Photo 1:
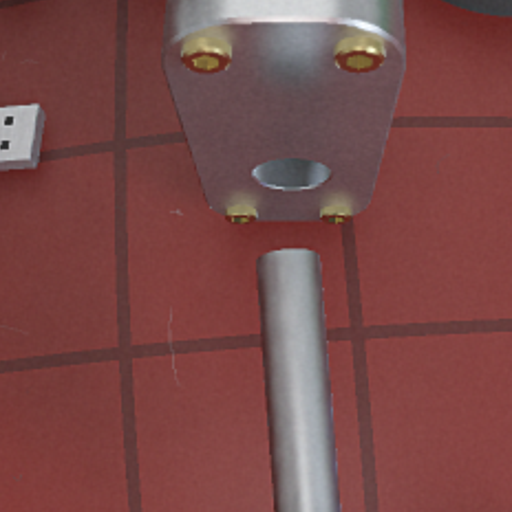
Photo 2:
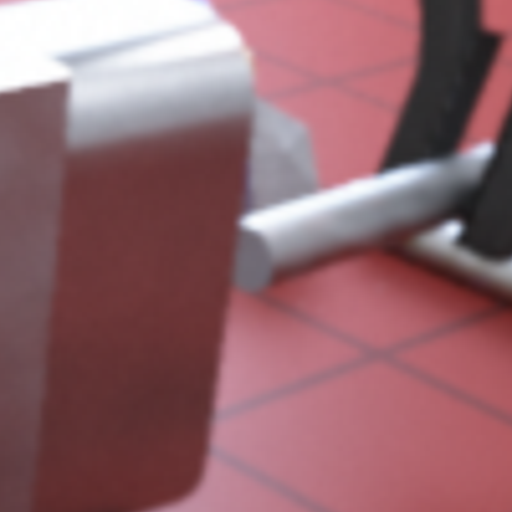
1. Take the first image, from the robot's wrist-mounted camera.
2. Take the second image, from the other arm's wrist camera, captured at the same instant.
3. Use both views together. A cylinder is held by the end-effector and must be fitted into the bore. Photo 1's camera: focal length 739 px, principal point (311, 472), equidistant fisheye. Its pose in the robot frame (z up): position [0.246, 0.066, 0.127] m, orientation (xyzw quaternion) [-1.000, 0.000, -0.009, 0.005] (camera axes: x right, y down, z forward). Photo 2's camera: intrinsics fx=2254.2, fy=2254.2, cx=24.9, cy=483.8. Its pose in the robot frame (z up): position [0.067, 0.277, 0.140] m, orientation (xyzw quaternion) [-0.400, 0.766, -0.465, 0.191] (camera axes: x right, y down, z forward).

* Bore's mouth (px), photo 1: (292, 175)
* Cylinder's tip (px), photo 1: (287, 259)
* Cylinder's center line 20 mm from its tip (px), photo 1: (299, 404)
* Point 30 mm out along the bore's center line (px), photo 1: (290, 372)
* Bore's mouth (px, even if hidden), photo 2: (143, 325)
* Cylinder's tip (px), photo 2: (245, 257)
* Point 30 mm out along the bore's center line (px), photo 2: (324, 276)
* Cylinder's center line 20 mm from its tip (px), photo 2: (353, 223)
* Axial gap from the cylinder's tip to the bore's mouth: 15.1 mm
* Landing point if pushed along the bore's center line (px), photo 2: (151, 281)
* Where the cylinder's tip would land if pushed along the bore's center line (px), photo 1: (288, 158)
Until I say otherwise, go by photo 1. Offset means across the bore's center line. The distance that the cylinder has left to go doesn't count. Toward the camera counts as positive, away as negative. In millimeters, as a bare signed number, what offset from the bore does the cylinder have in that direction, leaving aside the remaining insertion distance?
5.8
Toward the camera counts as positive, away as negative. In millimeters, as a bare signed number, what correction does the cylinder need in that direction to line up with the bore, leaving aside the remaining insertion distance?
-5.8
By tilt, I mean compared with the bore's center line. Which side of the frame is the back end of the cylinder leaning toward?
Right
